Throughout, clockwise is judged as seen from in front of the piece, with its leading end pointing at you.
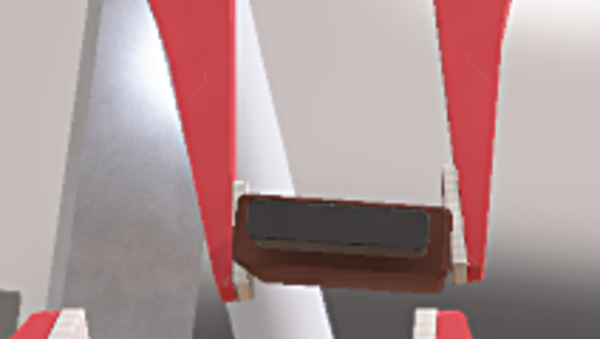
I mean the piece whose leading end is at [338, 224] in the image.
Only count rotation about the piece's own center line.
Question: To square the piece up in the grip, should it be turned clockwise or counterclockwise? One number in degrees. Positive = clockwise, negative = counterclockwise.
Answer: -9
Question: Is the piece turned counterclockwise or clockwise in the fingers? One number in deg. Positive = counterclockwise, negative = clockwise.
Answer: -9
